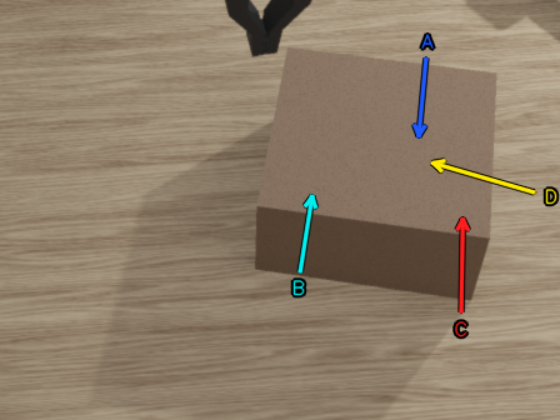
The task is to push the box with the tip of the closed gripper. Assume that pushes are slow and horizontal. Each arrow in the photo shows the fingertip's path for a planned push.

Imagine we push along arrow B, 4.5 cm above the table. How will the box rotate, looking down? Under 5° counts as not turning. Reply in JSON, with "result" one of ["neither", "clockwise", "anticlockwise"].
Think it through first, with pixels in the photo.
The push goes from [300, 271] to [312, 196].
In the photo, it goes mostly up.
The center of mass is at [376, 170]. Projected to the push's height, it's at [377, 164].
The push's line passes left of the center of mass.
Pushing up, left of the center of mass, turns it clockwise.
Answer: {"result": "clockwise"}
